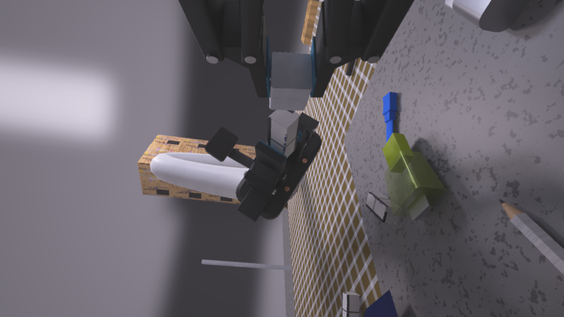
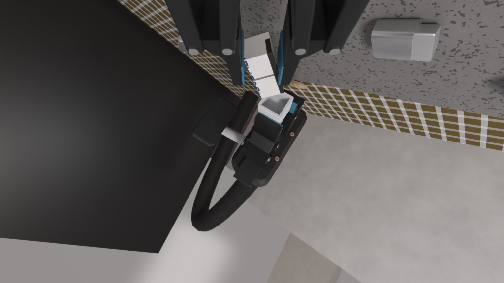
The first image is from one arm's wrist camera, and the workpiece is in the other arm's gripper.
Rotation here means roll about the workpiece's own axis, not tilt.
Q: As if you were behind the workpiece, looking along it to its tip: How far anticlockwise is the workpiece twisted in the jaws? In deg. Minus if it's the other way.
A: 5
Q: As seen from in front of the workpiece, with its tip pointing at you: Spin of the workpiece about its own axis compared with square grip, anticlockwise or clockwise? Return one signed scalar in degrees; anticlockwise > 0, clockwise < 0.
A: -5
